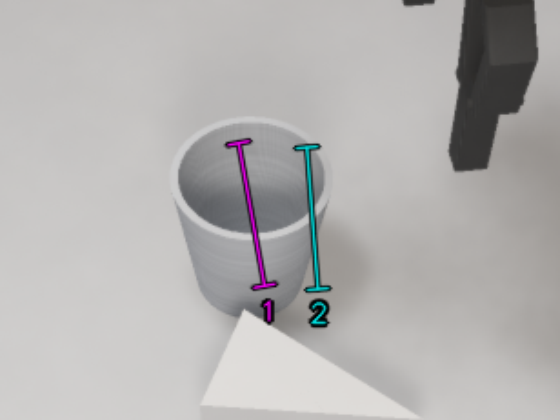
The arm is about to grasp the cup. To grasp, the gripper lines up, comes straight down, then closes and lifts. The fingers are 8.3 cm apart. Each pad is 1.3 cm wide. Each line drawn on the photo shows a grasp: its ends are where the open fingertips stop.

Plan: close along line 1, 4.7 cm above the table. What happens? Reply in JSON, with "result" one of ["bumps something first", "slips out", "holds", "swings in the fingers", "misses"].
{"result": "holds"}
